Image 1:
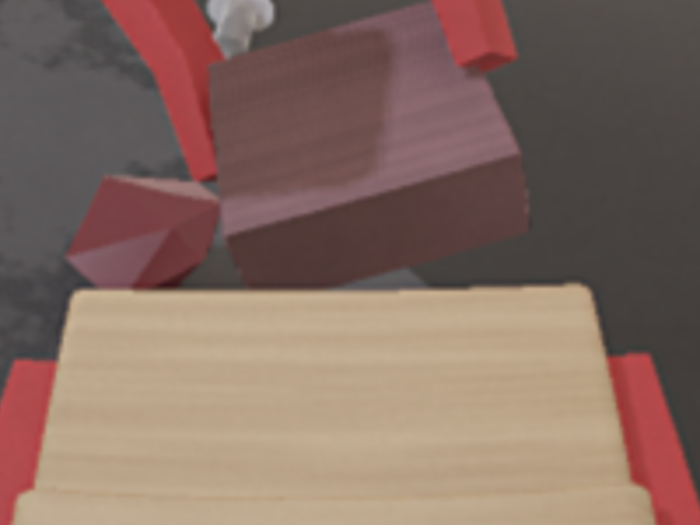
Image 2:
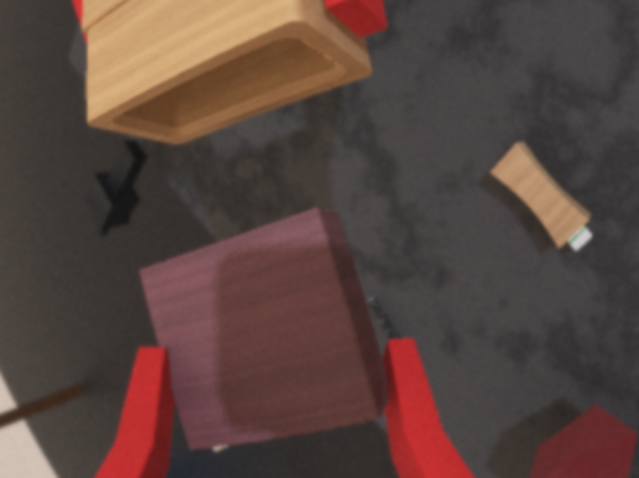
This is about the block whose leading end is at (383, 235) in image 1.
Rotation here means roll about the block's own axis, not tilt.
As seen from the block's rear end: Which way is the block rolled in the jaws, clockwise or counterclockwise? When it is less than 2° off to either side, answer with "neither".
Counterclockwise
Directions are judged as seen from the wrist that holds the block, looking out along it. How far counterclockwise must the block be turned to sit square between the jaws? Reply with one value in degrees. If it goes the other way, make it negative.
-22
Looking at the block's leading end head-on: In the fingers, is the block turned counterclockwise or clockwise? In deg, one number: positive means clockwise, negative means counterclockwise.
22
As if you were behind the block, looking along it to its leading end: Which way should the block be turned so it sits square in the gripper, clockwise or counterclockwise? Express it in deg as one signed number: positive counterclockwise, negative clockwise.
-22
